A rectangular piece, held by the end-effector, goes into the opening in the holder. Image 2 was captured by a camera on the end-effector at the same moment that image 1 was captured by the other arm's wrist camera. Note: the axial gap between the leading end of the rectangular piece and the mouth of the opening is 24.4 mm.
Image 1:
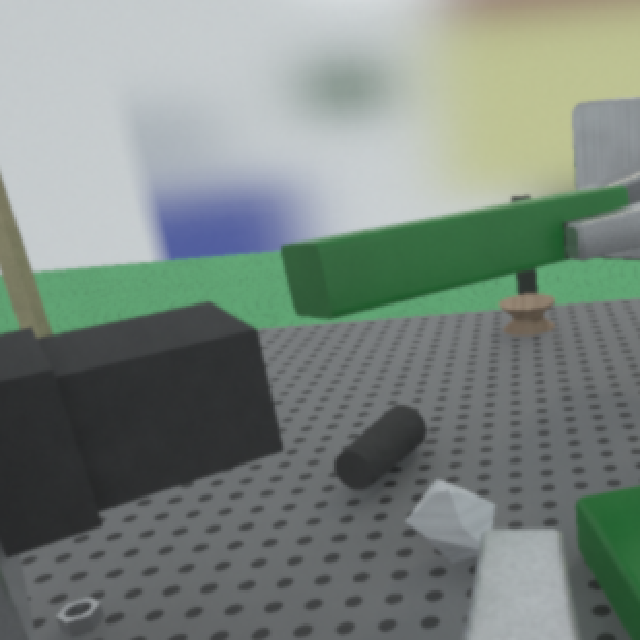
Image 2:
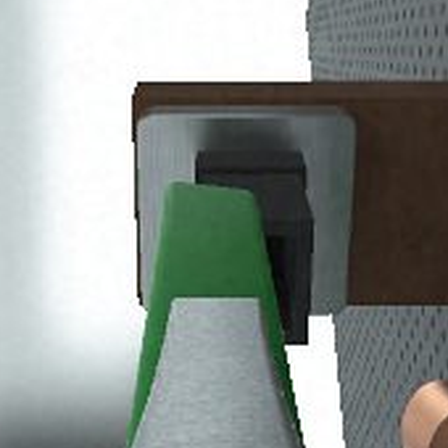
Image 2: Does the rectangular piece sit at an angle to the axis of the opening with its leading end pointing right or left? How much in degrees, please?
Left, 0.6°
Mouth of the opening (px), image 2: [256, 285]
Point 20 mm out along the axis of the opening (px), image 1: [330, 349]
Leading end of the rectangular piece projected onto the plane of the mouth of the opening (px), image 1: [207, 302]
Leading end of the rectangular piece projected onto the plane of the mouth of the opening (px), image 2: [205, 204]

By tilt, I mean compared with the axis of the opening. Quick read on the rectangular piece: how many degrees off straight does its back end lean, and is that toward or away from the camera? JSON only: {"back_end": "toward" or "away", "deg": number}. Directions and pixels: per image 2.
{"back_end": "toward", "deg": 2.2}
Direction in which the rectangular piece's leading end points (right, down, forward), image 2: [-0.01, -0.31, 0.95]

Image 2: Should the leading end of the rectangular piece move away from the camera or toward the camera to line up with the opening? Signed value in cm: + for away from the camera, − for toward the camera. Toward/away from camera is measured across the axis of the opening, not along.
2.17

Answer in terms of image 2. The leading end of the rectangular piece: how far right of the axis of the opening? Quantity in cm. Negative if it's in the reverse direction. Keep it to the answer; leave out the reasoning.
-1.11

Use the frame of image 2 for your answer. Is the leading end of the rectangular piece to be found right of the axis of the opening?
No
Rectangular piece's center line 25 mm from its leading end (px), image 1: [391, 262]
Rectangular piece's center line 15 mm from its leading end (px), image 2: [204, 271]
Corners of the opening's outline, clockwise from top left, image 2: [217, 236], [297, 236], [293, 331], [217, 331]

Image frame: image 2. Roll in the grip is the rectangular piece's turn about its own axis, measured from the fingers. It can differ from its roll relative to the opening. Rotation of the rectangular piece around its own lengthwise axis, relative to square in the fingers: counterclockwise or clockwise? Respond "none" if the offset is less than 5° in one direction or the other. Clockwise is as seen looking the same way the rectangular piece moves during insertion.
Clockwise
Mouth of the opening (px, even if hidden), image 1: [246, 372]

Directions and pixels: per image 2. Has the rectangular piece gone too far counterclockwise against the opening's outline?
No
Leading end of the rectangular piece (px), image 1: [305, 281]
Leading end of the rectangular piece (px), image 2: [204, 244]
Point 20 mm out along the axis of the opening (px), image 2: [261, 323]
